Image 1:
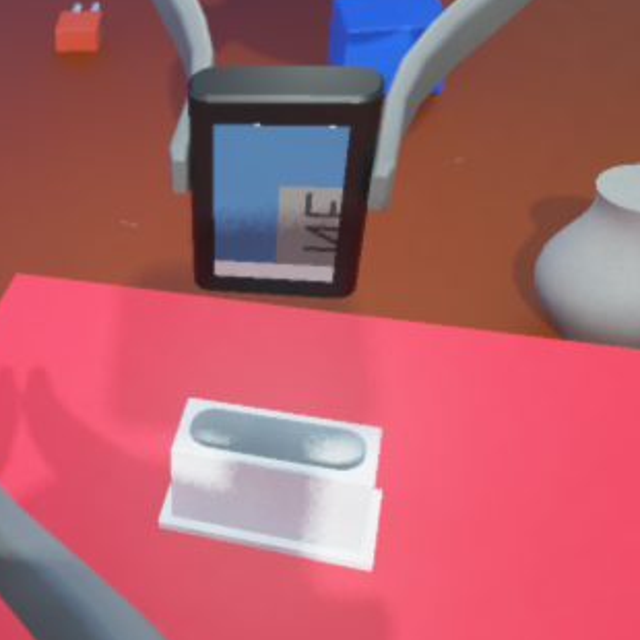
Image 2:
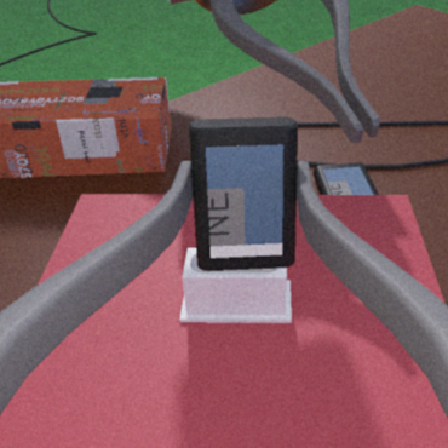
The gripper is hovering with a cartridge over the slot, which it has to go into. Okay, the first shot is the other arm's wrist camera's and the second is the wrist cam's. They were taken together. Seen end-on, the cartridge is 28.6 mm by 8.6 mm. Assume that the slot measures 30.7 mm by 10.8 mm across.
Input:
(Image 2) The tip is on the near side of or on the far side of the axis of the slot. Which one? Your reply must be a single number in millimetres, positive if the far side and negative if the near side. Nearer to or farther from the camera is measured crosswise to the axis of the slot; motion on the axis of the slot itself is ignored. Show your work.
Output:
Image 2: tip at [246, 262], slot at [235, 261]
Image 1: tip at [273, 280], slot at [276, 438]
Let g be the gap along the axis, d the offset away from image 2's camera, and s the offset to the right in image 2
s ≈ 3.4 mm
In image 2 it looks -0.5 mm out along the axis: 0.73 g + 0.69 d - 0.01 s = -0.5
In image 1 it looks 28.7 mm out along the axis: 0.72 g - 0.7 d + 0.01 s = 28.7
Solving: g = 19.3 mm, d = -21.1 mm
Final answer: -21.1

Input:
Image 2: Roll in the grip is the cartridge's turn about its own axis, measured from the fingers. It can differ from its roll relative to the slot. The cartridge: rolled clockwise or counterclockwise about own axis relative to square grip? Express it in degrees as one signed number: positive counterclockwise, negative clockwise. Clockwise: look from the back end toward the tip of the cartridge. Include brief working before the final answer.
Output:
Across its tip, its midline runs from [199, 264] to [292, 260]
Square in the fingers, that would run from [199, 262] to [292, 262]
So it's rolled about 5° counterclockwise
Final answer: 5

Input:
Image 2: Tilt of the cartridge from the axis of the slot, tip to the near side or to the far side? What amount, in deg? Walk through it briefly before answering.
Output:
Tip at [246, 262]
30 mm back along its center line: [244, 168]
If it were straight, that would be at [243, 178]
The difference has a component of 11.6 px to the far side
At about 2.12 px/mm, that's 11.6 / 2.12 = 5.5 mm
Its back end leans asin(5.5 / 30) = 11° that way, so its tip points to the near side
Final answer: 11 deg to the near side

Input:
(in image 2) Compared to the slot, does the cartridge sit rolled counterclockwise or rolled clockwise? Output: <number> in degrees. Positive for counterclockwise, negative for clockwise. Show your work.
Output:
Across its tip, its midline runs from [199, 264] to [292, 260]
Matched to the slot, that would run from [199, 262] to [292, 262]
So it's rolled about 5° counterclockwise
Final answer: 5
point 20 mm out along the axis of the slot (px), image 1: [283, 352]
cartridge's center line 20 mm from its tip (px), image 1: [277, 197]
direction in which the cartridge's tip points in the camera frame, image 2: [0.00, 0.93, 0.38]
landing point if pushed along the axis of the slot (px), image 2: [247, 308]
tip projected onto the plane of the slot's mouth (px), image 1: [267, 361]
